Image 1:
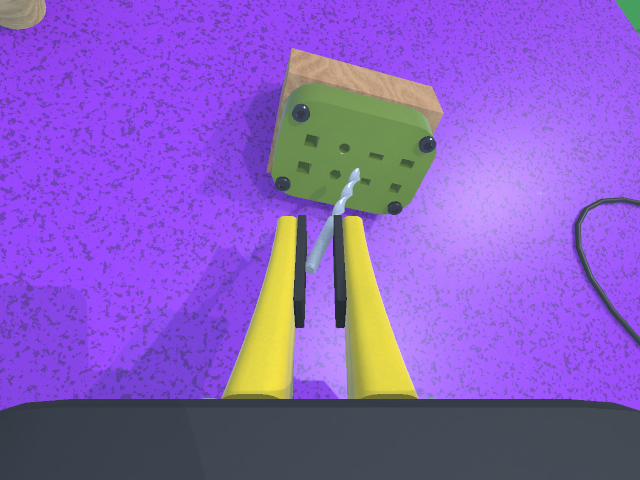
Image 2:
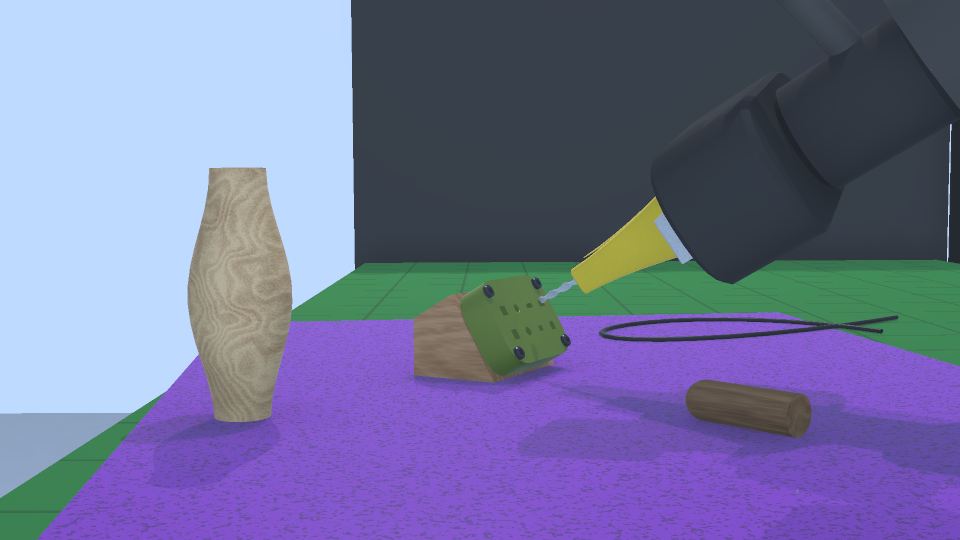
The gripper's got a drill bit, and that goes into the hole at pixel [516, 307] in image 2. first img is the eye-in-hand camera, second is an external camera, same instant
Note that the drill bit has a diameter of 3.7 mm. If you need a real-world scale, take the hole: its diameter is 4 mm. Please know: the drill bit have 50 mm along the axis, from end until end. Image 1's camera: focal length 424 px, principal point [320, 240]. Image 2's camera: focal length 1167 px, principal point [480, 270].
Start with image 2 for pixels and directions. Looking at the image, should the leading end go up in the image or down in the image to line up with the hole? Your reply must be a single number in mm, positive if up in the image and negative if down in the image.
2.6

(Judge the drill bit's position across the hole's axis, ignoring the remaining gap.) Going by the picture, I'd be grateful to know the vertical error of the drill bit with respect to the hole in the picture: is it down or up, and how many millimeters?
Down, 2.6 mm

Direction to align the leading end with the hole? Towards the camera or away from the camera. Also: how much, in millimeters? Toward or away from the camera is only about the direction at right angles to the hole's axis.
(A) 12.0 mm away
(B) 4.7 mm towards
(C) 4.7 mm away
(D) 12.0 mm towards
B

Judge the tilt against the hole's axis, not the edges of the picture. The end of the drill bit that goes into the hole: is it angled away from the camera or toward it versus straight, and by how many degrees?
Away from the camera, 19°

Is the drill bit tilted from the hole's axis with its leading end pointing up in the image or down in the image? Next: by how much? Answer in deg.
Up, 1 degree

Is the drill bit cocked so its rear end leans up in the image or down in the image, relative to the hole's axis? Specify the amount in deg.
Down, 1 degree
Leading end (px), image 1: [357, 172]
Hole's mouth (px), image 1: [344, 148]
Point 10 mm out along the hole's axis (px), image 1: [345, 164]
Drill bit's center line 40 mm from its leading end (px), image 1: [320, 246]
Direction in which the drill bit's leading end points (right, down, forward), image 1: [0.33, -0.65, 0.69]
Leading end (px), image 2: [540, 300]
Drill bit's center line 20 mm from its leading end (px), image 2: [568, 284]
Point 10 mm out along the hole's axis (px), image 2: [533, 297]
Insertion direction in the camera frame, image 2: [-0.75, 0.47, 0.47]
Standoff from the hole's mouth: 10.4 mm
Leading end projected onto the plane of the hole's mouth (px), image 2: [523, 310]
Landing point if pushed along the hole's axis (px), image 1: [355, 156]

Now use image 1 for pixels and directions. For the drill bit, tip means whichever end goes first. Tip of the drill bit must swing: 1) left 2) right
1

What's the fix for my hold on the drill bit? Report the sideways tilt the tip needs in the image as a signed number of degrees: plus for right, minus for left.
-19°
